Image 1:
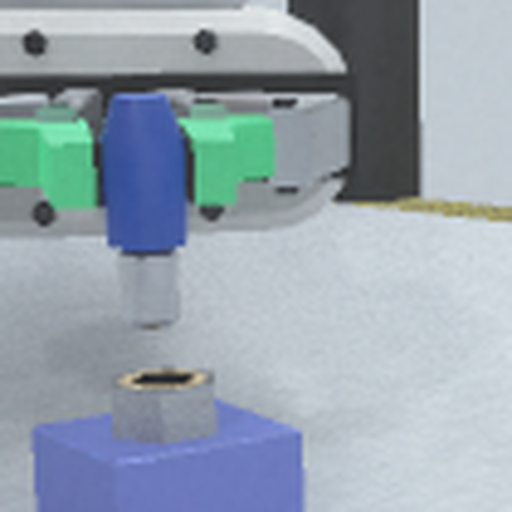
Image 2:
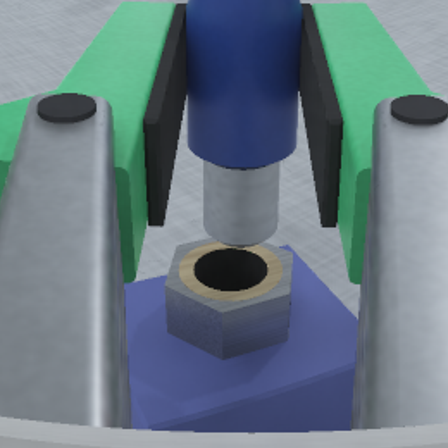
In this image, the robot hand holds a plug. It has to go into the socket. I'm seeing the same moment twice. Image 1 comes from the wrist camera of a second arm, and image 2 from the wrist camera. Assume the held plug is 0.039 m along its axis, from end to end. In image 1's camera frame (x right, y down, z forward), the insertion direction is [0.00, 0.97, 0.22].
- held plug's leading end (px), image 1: (152, 325)
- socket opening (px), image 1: (163, 379)
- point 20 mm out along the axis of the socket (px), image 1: (158, 263)
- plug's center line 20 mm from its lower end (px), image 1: (145, 208)
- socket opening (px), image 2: (230, 269)
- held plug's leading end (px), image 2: (240, 233)
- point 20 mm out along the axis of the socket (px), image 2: (230, 148)
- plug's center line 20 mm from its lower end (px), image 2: (242, 98)
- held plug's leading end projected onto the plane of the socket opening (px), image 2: (240, 284)
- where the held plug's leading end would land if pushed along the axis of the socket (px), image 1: (154, 375)
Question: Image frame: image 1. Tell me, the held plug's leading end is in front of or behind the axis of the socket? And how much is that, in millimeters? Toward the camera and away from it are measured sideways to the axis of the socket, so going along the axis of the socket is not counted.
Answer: 3.5 mm behind
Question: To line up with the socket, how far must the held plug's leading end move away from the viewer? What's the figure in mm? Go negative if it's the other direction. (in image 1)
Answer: -3.5
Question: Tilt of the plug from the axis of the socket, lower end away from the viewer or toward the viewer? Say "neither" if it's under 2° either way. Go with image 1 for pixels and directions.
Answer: neither
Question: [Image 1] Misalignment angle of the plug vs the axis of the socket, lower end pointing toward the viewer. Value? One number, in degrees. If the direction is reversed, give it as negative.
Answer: -1
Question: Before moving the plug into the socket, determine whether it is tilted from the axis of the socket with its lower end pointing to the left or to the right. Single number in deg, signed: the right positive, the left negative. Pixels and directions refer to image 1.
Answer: +1
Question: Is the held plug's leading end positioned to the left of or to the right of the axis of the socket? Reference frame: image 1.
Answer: left
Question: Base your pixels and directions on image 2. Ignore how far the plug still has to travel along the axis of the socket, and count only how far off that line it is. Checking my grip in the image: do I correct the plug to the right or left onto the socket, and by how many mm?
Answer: Left, 1.3 mm
